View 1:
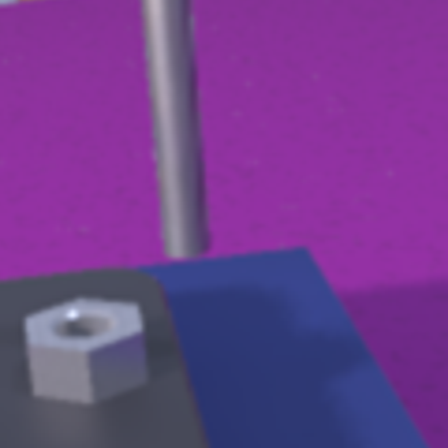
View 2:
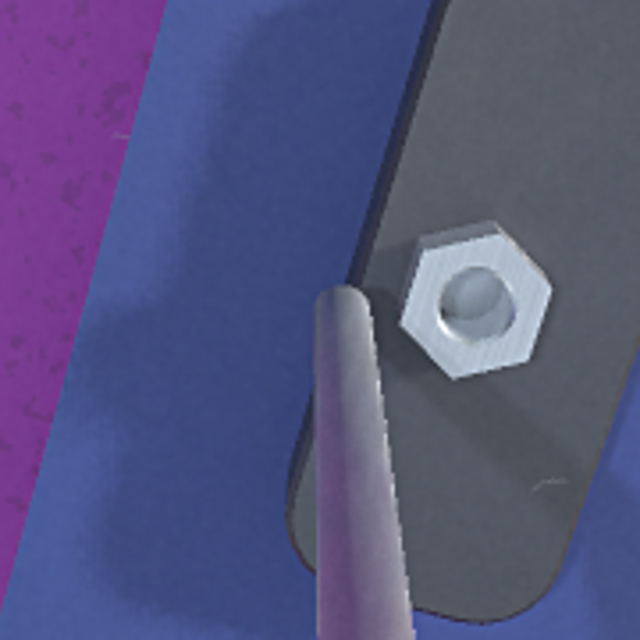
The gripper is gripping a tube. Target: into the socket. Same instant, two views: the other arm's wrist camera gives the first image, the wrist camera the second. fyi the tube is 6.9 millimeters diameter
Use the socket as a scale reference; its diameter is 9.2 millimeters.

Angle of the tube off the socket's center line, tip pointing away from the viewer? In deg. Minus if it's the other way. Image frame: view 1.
0.3
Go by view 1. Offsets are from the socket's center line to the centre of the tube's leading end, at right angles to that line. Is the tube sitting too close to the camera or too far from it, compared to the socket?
Too far
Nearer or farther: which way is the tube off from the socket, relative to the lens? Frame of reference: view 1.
Farther
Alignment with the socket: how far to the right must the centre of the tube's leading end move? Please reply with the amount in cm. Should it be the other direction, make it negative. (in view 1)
-1.65
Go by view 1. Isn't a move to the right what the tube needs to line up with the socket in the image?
No
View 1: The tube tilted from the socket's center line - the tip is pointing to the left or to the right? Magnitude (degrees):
0.0°
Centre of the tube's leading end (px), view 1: (187, 249)
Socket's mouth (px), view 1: (83, 323)
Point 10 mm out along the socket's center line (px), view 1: (75, 261)
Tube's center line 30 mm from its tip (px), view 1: (170, 50)
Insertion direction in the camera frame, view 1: [0.14, 0.92, 0.37]
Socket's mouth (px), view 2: (475, 306)
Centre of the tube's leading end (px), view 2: (341, 313)
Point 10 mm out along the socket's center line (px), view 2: (483, 327)
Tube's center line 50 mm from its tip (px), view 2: (351, 443)
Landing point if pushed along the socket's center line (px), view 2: (340, 296)
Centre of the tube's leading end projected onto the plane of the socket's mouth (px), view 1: (192, 301)
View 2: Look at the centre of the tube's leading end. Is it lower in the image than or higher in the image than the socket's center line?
Higher
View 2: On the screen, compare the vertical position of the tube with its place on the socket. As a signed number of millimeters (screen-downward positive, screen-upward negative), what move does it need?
+1.5 mm
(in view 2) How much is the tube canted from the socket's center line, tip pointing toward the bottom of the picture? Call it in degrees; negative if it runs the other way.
0.2
